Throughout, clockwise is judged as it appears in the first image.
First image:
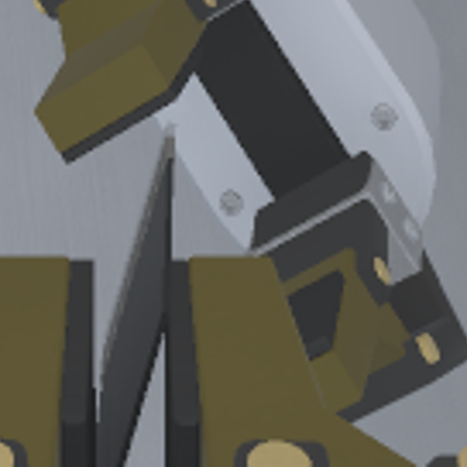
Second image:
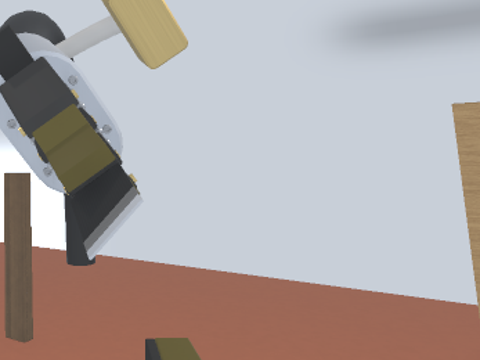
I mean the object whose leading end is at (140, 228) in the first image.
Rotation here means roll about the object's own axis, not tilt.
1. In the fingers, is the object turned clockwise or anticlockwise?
Clockwise
